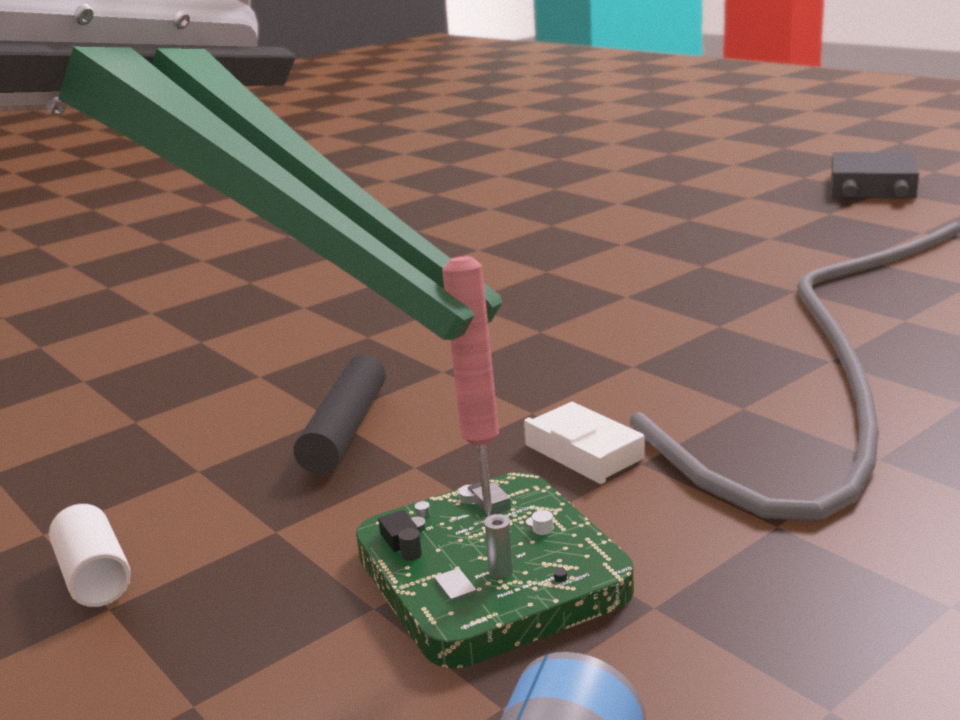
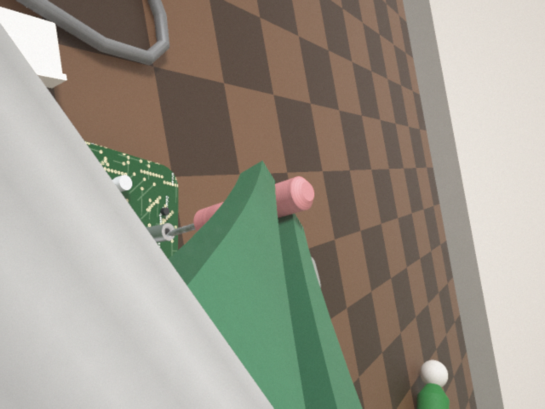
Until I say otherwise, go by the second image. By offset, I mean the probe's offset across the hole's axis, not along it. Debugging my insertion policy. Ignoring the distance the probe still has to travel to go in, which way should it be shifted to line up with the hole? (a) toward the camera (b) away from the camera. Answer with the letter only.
b

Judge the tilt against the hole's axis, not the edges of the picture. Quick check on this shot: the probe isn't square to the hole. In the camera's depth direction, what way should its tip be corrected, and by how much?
Toward the camera, 8.2°

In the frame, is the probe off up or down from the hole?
down

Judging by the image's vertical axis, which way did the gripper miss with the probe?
Down

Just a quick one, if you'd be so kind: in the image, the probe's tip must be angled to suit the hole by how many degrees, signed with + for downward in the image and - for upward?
-4.5°

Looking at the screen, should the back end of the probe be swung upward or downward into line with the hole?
downward
